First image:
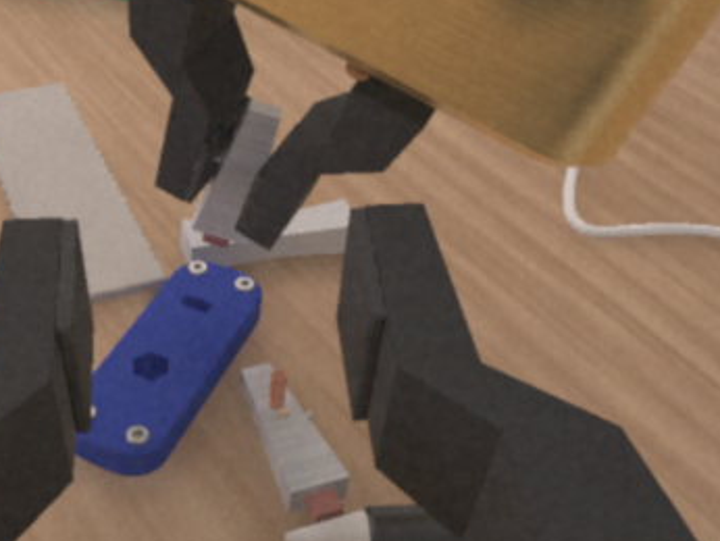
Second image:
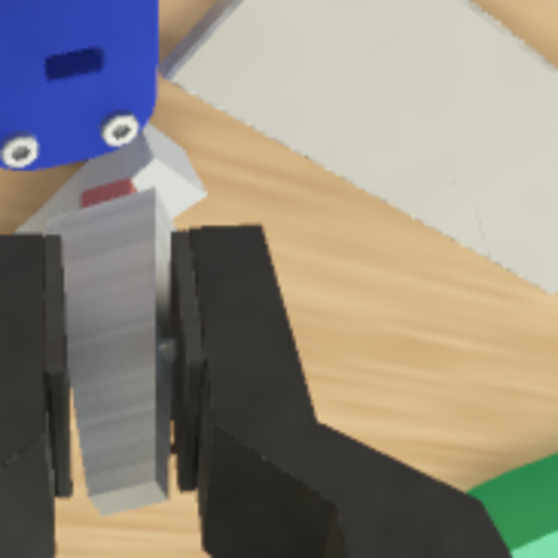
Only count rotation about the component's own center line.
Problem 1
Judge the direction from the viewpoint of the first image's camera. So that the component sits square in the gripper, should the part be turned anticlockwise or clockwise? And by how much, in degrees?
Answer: Clockwise, 20°
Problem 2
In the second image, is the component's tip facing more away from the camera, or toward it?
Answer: Away
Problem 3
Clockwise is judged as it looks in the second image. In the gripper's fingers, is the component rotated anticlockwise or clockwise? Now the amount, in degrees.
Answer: Anticlockwise, 20°
